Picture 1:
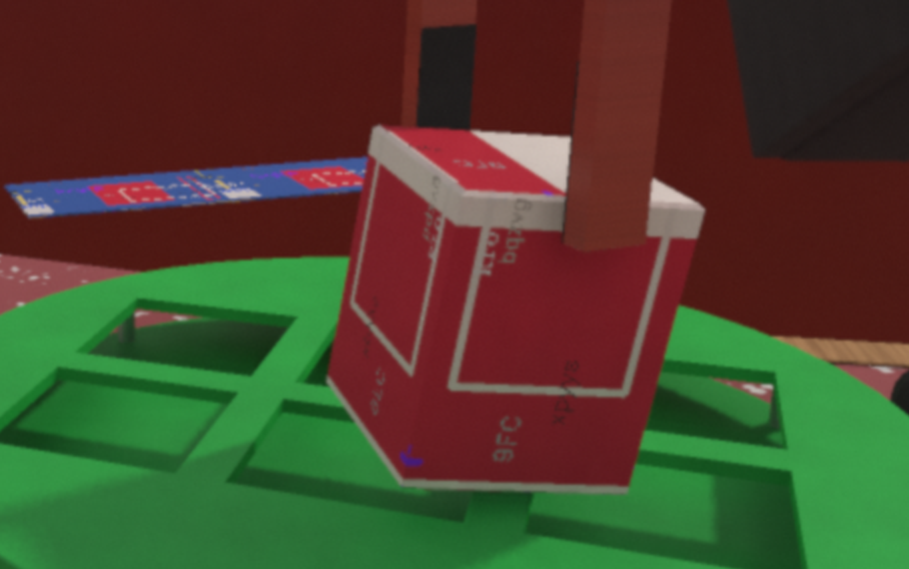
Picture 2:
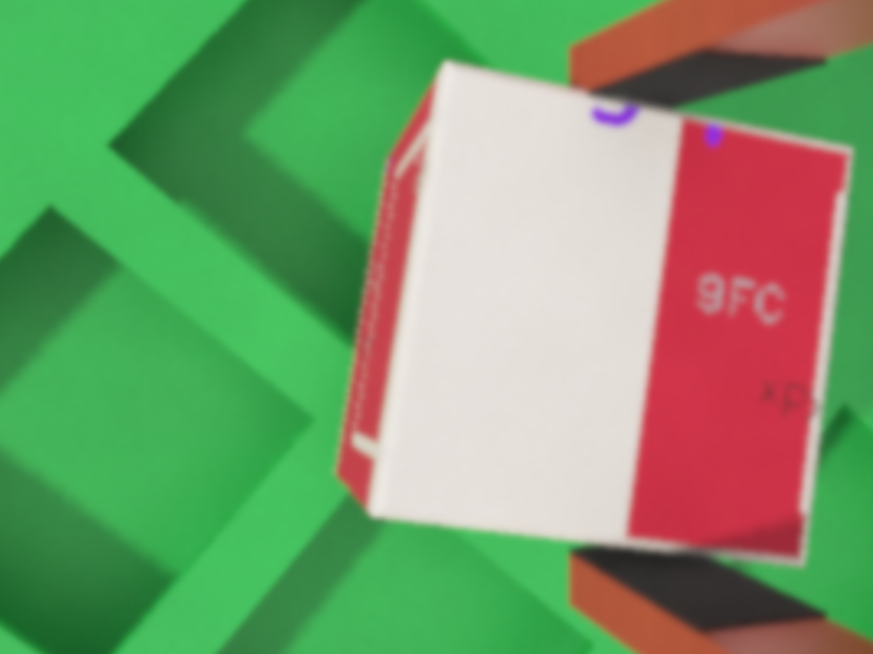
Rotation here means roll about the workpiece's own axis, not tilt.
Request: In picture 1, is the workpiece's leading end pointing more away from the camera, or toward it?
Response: Away
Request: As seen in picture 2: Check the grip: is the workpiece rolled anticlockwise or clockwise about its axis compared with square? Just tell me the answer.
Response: Clockwise
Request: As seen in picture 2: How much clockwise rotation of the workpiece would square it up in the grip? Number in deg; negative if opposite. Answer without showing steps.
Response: -10
